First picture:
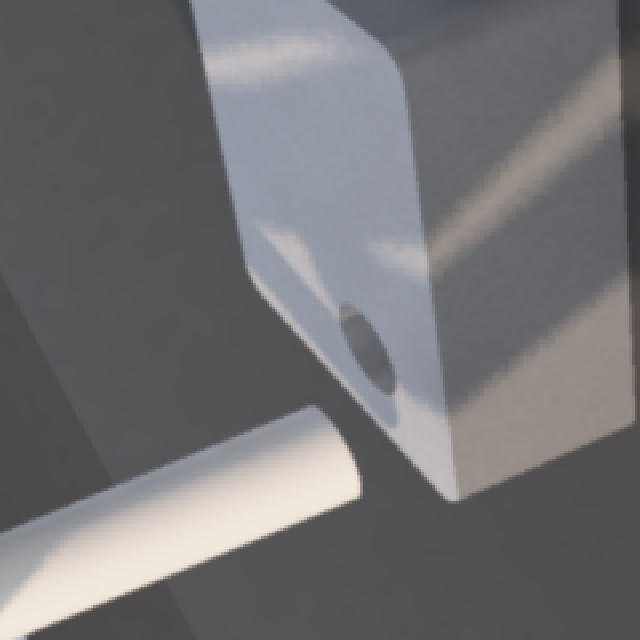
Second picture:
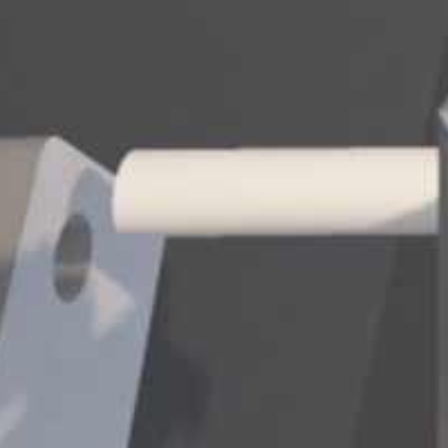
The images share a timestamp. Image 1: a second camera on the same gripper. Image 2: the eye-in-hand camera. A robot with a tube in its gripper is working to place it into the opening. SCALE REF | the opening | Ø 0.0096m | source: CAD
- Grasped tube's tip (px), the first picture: [333, 451]
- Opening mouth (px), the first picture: [366, 348]
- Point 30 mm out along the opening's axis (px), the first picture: [76, 476]
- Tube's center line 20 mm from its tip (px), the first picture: [136, 532]
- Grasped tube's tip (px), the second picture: [130, 193]
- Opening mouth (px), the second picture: [73, 257]
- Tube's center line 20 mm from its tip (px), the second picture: [309, 191]
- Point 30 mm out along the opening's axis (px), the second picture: [339, 248]
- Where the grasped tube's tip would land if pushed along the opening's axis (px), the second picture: [67, 195]
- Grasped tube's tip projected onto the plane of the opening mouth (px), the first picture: [402, 421]

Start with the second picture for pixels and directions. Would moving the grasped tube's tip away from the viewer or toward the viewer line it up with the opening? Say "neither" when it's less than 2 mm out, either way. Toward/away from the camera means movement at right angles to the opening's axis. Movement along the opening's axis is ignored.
Away

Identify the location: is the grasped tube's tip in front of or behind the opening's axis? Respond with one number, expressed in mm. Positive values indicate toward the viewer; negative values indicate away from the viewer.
3

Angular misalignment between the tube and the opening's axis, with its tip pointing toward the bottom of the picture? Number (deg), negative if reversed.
-1

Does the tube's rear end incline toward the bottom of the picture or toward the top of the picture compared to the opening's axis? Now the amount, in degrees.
1° down

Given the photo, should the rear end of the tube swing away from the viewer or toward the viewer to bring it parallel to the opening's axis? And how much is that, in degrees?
0°
